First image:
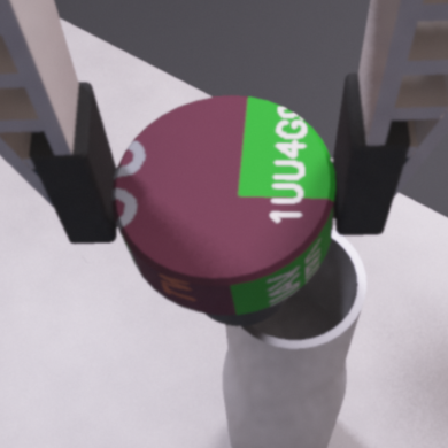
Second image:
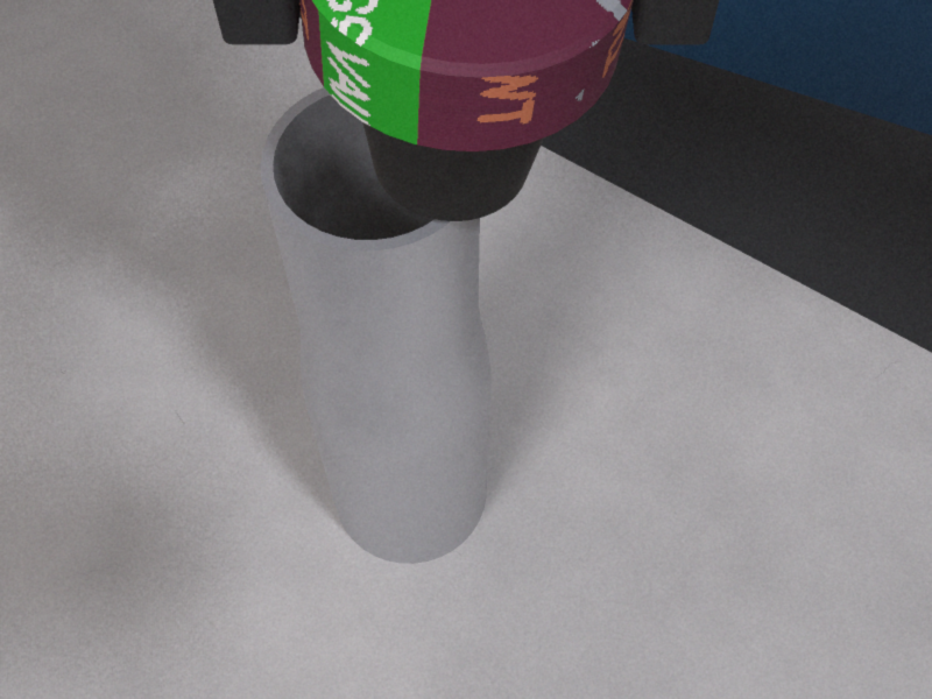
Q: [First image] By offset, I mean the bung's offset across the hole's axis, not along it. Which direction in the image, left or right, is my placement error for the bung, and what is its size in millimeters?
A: Left, 11.9 mm
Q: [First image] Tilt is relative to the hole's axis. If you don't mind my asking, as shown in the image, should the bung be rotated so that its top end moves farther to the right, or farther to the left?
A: Its top end should move 4° farther to the right.
